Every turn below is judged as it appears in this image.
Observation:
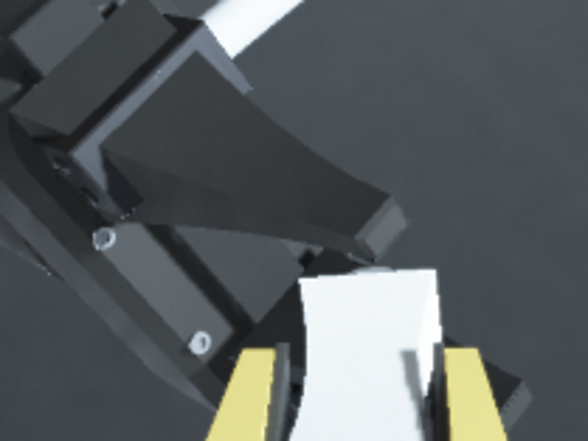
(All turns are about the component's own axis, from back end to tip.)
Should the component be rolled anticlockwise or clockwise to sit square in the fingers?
clockwise

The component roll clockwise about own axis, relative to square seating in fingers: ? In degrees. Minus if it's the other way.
-5
